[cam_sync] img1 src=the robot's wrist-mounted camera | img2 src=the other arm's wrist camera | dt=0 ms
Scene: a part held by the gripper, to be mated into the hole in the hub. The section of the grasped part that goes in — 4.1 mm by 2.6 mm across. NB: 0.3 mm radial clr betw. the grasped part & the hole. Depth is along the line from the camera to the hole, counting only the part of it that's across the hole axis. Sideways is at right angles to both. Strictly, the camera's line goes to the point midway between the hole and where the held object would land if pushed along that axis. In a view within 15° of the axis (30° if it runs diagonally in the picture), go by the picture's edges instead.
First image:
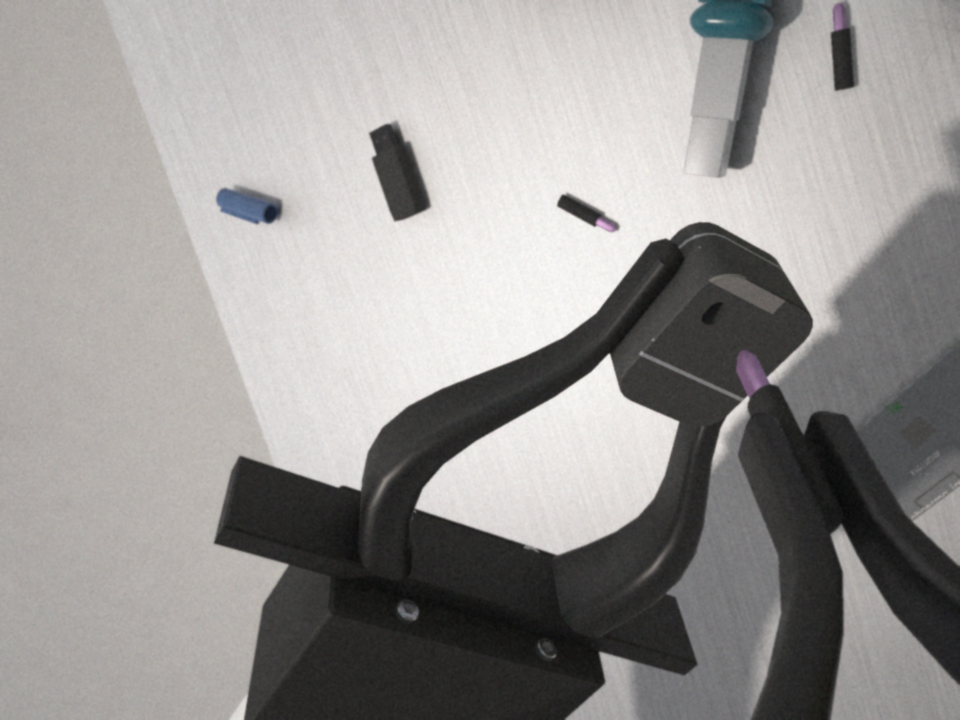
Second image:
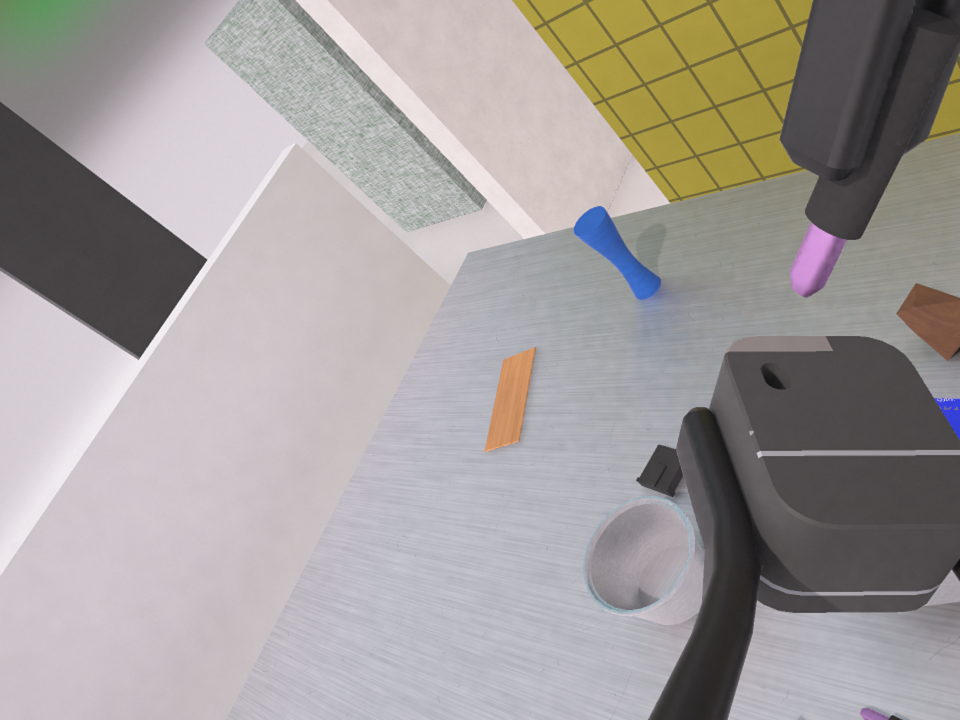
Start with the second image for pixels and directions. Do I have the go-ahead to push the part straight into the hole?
No. Swing the part's tail end 4 degrees left, pivoting on its tip. Twist it 30 degrees clockwise, as seen from its tail end. Shift the part 1.1 mm towards the camera. Then guide it straight in.
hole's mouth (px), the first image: [714, 313]
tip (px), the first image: [742, 355]
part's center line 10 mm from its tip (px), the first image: [766, 405]
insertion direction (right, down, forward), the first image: [-0.05, -0.64, 0.77]
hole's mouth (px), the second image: [776, 375]
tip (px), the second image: [801, 290]
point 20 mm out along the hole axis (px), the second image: [827, 232]
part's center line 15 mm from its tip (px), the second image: [857, 170]
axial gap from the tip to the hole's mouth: 11.7 mm
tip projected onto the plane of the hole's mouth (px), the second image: [773, 368]
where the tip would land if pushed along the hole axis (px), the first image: [720, 308]
